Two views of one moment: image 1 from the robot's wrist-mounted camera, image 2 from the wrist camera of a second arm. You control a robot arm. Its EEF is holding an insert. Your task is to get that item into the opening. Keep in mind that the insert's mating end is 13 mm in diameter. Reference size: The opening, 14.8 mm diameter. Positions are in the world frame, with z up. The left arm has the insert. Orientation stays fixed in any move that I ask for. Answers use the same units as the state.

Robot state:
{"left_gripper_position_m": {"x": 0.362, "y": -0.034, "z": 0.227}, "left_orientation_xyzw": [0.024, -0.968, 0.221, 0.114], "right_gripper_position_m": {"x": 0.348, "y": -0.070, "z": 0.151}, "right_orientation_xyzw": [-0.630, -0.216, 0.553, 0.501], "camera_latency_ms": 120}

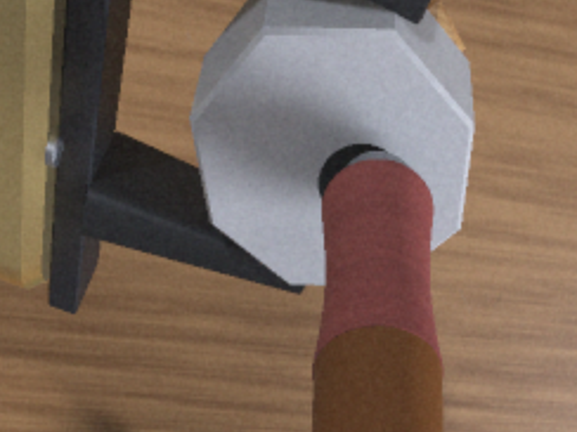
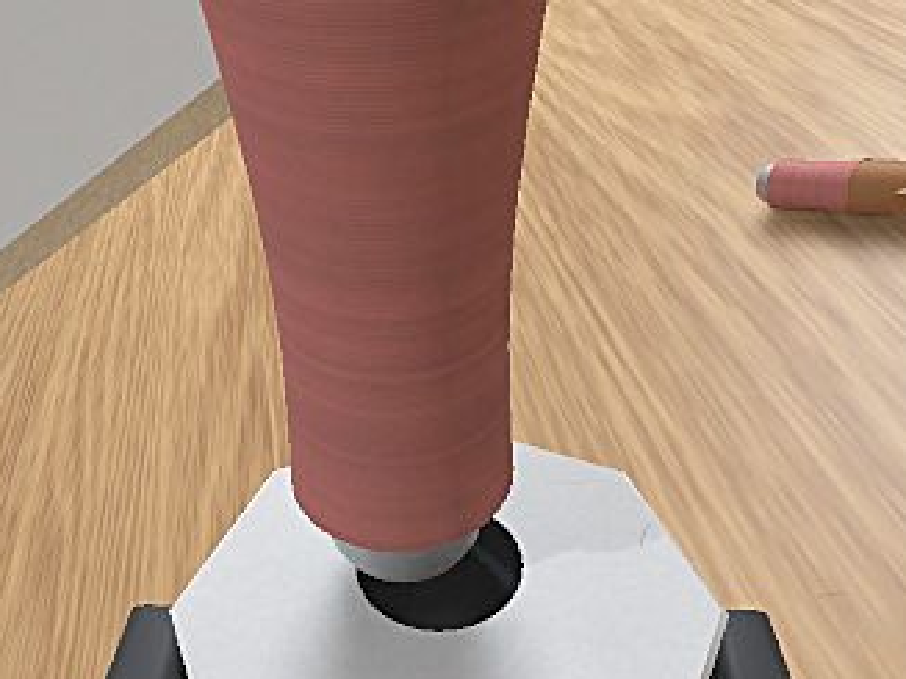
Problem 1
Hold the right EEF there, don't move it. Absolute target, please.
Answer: {"x": 0.348, "y": -0.070, "z": 0.151}
